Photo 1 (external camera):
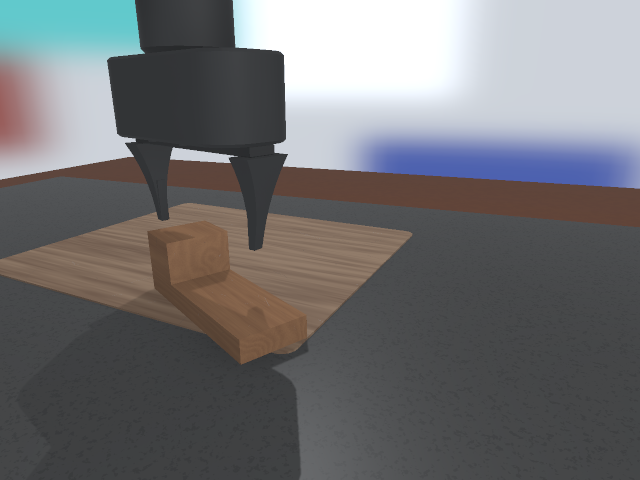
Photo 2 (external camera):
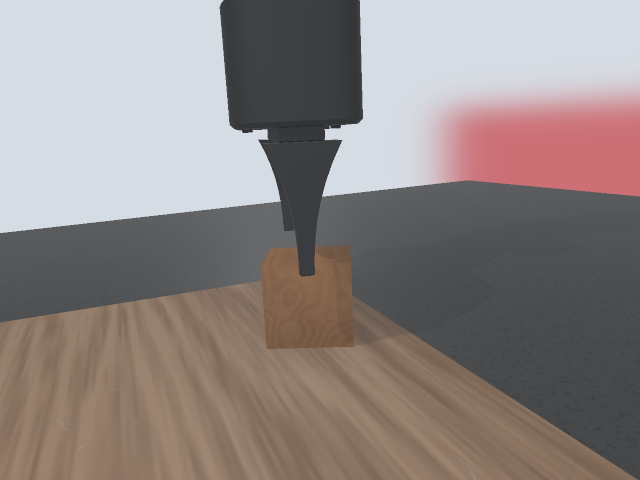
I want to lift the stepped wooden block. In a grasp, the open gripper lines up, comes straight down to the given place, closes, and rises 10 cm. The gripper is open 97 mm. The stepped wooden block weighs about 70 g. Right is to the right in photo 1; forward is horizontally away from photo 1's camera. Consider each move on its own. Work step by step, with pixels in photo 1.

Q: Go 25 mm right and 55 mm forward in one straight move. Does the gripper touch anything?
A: Path of the gripper's tip: [205, 232] to [254, 212]
Height above the table: 43 mm to 43 mm
Nothing is in the way.
Answer: No

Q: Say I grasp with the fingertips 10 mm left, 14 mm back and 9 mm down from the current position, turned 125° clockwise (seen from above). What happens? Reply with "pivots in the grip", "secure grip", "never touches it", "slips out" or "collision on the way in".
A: Open fingertips: [104, 259] and [259, 246]
Their height above the table: 34 mm
Way in: clear.
The fingers overlap it by 9 mm from their tips.
They meet a corner or a slope.
That's too steep for friction to hold.
Answer: slips out

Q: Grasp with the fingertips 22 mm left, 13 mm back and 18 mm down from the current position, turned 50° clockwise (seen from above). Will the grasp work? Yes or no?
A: Open fingertips: [139, 297] and [190, 242]
Their height above the table: 25 mm
Way in: clear.
The fingers overlap it by 18 mm from their tips.
They meet a corner or a slope.
That's too steep for friction to hold.
Answer: No

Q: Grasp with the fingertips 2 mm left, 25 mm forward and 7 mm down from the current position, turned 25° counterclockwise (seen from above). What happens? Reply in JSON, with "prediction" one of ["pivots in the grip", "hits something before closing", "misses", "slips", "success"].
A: Open fingertips: [153, 227] and [273, 237]
Their height above the table: 36 mm
Way in: clear.
The fingers overlap it by 7 mm from their tips.
They meet a corner or a slope.
That's too steep for friction to hold.
Answer: {"prediction": "slips"}

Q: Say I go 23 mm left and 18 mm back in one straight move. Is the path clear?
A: Path of the gripper's tip: [205, 232] to [162, 241]
Height above the table: 43 mm to 43 mm
Nothing is in the way.
Answer: Yes

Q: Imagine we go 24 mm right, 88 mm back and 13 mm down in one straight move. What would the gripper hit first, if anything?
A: Path of the gripper's tip: [205, 232] to [212, 310]
Height above the table: 43 mm to 30 mm
After 19 mm, a finger hits the stepped wooden block at [160, 228].
Answer: The stepped wooden block

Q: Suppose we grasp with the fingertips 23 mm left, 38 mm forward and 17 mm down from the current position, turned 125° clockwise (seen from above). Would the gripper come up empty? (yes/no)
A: Open fingertips: [120, 244] and [252, 234]
Their height above the table: 26 mm
Way in: clear.
Between the pads: nothing. They close 6 mm to the side of it.
Answer: yes

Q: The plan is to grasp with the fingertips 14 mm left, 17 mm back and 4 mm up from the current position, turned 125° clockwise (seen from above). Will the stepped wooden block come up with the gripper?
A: Open fingertips: [93, 241] and [253, 229]
Their height above the table: 47 mm
Way in: clear.
Between the pads: nothing. They close 4 mm short of it.
Answer: No.
